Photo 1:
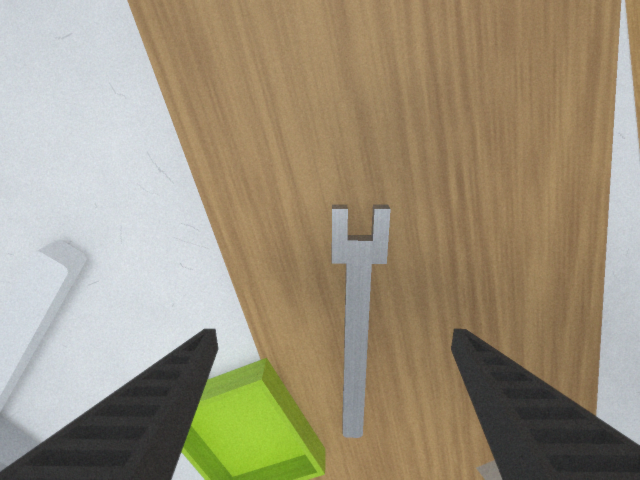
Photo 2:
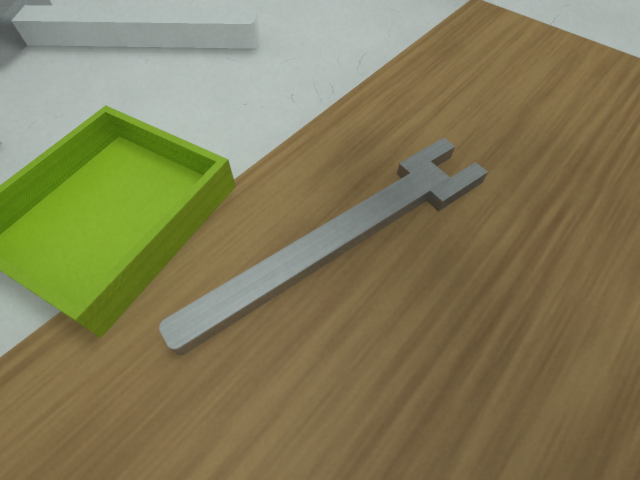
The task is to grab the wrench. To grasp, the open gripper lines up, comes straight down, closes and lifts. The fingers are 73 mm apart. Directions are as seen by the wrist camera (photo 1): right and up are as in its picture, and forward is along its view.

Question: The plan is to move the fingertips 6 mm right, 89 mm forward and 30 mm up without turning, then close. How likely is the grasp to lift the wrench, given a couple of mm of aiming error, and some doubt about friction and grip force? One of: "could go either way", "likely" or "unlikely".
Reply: likely

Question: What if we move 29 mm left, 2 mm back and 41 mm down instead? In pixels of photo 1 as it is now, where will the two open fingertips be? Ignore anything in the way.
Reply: (119, 475) and (357, 478)

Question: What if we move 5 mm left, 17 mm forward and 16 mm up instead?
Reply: (216, 280) and (420, 279)
